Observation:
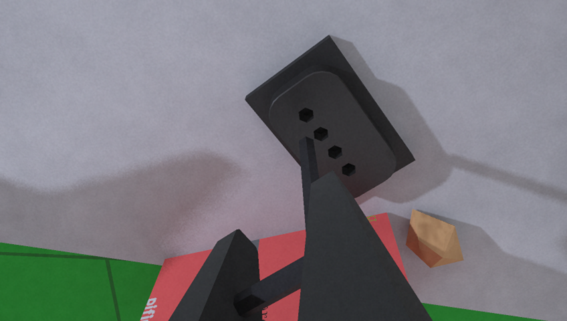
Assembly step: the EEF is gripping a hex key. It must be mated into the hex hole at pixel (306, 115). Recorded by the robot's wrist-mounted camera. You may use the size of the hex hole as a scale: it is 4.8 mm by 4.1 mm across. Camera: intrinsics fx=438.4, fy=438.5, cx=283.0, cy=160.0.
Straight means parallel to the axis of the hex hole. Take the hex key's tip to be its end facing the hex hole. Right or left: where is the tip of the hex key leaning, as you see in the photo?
left
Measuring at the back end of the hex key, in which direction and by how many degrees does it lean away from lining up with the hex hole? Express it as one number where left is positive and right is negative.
-1.8°
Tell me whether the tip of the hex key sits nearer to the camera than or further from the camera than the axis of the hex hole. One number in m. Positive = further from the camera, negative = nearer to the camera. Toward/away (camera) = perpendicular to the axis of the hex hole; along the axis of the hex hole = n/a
0.003
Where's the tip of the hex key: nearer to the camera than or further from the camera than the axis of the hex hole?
further
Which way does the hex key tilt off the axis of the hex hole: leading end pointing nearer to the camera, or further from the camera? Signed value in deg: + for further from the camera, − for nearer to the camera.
1.1
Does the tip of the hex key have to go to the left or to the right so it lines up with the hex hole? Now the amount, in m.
0.000 m
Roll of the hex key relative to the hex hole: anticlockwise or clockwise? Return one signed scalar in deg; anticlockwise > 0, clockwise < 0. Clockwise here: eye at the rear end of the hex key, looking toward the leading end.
-1.3
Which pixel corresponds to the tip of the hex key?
(306, 143)
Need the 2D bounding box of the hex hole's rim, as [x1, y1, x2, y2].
[298, 107, 313, 122]
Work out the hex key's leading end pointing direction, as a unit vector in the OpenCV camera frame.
[0.00, -0.45, 0.89]
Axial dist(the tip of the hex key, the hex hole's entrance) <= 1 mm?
no
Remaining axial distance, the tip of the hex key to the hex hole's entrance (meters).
0.013 m
